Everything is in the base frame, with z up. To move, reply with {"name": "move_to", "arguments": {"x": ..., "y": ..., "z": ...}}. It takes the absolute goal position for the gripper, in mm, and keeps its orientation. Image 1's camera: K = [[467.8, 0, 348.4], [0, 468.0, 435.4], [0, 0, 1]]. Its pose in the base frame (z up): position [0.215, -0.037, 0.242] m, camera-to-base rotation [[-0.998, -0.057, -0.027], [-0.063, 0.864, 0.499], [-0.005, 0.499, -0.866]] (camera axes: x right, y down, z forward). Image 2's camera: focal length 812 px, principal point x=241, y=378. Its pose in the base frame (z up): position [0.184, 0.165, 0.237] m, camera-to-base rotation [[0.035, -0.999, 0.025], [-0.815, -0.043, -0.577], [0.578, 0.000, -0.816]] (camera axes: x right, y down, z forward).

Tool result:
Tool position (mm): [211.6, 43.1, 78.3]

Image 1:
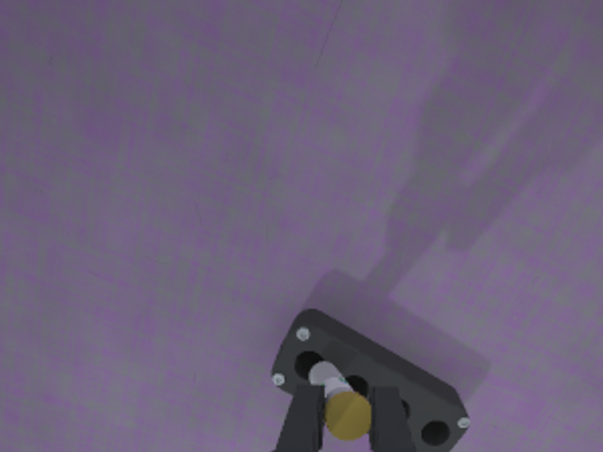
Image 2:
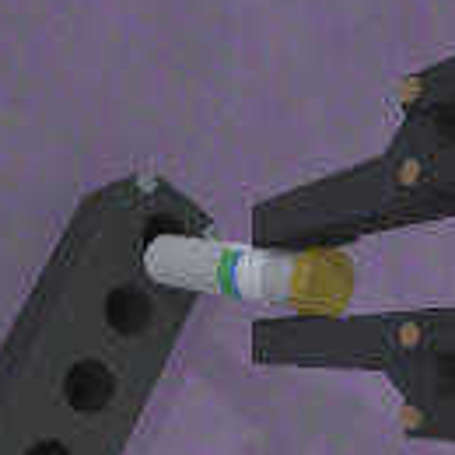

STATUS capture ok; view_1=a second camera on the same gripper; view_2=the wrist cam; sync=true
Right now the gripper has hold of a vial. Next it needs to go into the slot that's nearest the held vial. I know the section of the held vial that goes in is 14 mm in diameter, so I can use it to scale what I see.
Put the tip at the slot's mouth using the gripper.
{"name": "move_to", "arguments": {"x": 218.6, "y": 40.2, "z": 74.2}}
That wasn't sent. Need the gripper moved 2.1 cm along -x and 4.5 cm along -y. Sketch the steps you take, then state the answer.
Now at [211.6, 43.1, 78.3]
Move by [-21.0, -45.0, 0.0]
x: 211.6 - 21.0 = 190.6
y: 43.1 - 45.0 = -1.9
z: 78.3 + 0.0 = 78.3
Answer: {"name": "move_to", "arguments": {"x": 190.6, "y": -1.9, "z": 78.3}}
